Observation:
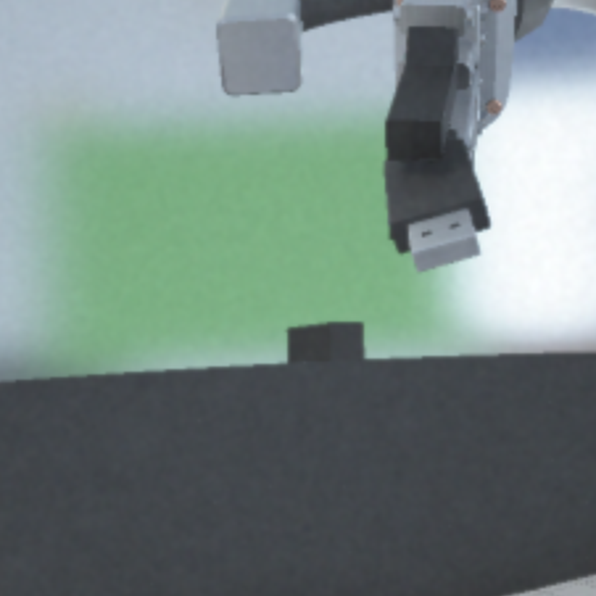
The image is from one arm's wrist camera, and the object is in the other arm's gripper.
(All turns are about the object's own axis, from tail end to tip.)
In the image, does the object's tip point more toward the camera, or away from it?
Toward

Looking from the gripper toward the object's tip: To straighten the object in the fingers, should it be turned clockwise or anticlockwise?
Anticlockwise
